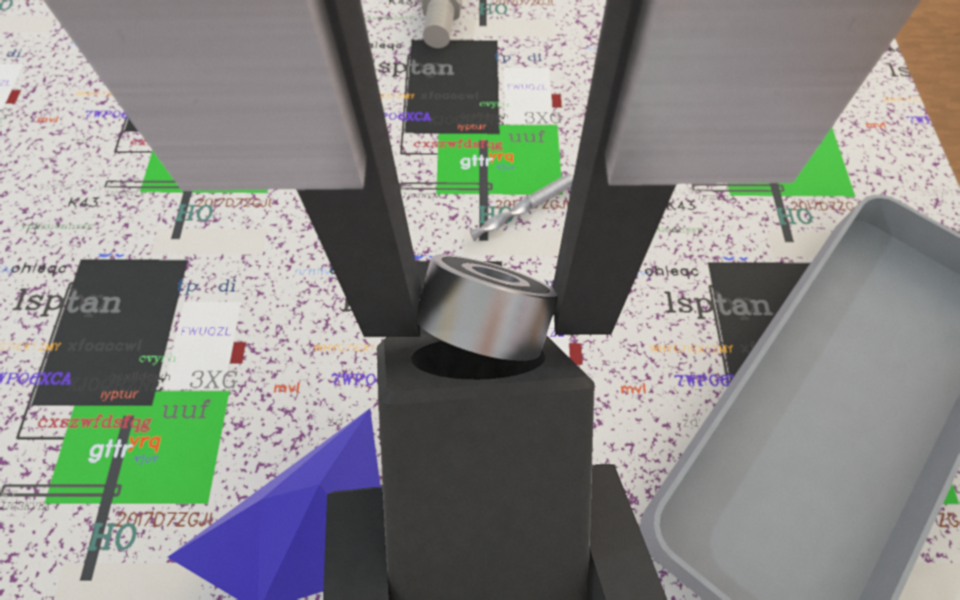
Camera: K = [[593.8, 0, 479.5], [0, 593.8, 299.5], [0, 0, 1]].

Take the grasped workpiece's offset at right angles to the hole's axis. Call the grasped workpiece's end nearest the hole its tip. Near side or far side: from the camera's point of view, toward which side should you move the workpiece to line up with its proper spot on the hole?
Near side
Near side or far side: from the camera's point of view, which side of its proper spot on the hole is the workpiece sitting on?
Far side
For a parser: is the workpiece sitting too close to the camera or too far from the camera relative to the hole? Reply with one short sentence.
It is too far from the camera.
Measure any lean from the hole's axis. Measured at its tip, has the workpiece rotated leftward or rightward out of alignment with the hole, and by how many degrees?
Leftward, 17°
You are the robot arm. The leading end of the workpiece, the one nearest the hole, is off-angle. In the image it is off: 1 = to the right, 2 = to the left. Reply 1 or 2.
2
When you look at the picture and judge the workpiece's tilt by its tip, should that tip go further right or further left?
The tip should go further right.
